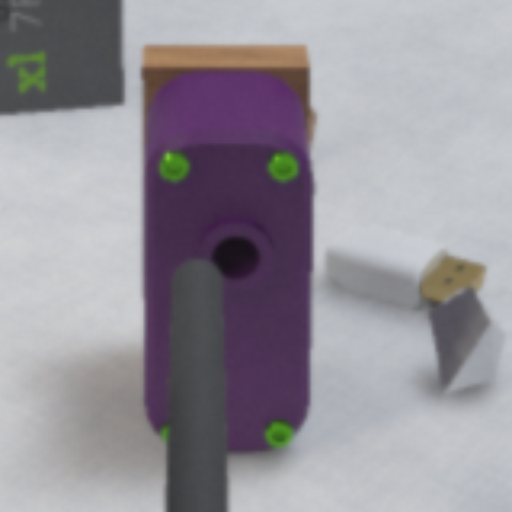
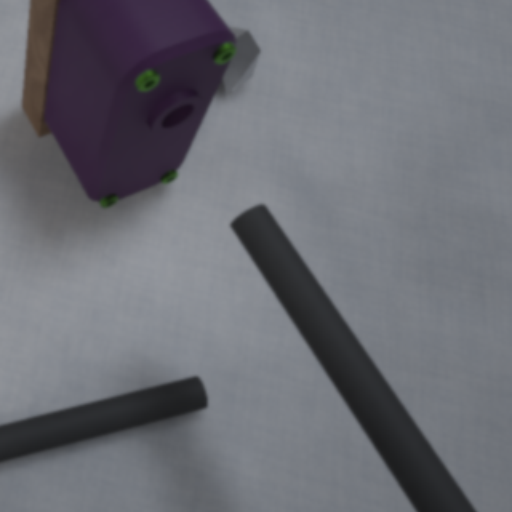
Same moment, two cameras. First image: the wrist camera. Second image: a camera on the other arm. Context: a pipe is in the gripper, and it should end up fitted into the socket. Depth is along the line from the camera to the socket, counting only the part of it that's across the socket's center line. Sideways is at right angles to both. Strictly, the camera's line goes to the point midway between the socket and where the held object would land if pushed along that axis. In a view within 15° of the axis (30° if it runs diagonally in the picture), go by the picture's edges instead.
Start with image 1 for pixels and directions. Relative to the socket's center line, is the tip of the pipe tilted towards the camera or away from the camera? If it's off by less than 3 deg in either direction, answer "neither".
neither
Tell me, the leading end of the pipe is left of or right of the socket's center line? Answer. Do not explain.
left
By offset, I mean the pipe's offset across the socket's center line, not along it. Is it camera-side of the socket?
Yes.
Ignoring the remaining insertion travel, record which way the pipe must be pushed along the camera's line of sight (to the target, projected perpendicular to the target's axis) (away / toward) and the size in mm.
Away, 12.8 mm
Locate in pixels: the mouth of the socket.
x=236, y=257
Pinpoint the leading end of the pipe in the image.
x=196, y=281
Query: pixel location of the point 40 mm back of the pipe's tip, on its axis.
x=196, y=443
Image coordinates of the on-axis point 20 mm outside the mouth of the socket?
x=239, y=320
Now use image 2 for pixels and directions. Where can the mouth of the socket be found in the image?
x=177, y=116
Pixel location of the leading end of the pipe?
x=247, y=215
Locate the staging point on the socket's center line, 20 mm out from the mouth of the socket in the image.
x=226, y=189
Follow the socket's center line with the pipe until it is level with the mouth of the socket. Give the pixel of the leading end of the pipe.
x=164, y=91
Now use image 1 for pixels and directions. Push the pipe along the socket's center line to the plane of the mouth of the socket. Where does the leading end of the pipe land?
x=196, y=189
